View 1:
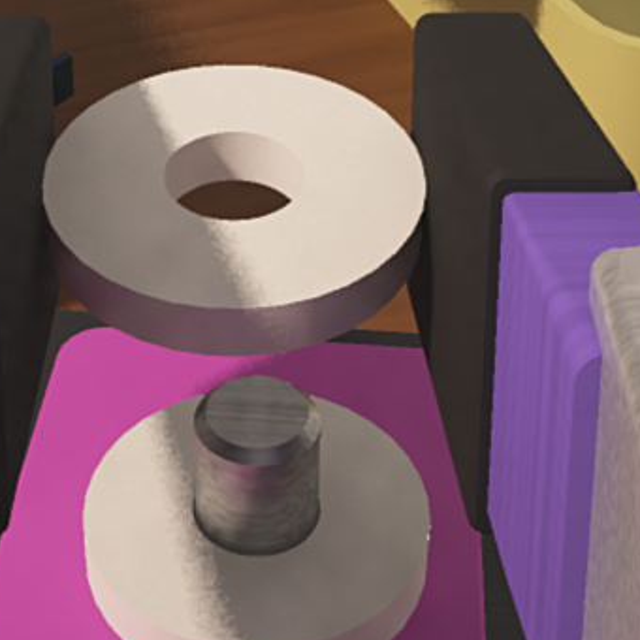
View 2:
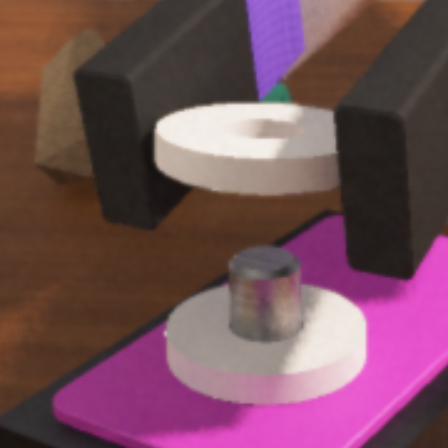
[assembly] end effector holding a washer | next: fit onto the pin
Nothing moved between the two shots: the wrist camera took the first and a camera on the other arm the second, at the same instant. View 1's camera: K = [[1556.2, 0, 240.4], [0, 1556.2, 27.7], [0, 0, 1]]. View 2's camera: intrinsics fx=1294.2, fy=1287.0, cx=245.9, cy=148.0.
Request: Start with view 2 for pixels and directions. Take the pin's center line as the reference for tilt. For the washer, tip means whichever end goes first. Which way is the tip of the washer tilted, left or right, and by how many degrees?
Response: Left, 2.2 degrees
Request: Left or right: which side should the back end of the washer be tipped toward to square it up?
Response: Left
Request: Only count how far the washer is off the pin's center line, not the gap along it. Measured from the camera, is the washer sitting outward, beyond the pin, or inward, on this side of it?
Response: Inward
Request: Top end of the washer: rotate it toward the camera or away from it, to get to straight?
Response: Toward
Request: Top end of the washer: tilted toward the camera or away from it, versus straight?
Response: Away
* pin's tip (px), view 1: (257, 410)
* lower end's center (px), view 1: (234, 223)
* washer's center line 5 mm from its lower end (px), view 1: (234, 176)
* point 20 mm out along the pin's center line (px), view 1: (258, 222)
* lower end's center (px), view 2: (263, 163)
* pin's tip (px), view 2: (264, 258)
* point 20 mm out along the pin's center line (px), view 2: (263, 135)
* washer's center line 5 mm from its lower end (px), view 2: (264, 130)
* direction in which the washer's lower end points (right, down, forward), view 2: [-0.02, 0.96, 0.27]
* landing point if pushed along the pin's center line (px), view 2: (265, 270)
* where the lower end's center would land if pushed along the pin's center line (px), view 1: (234, 381)
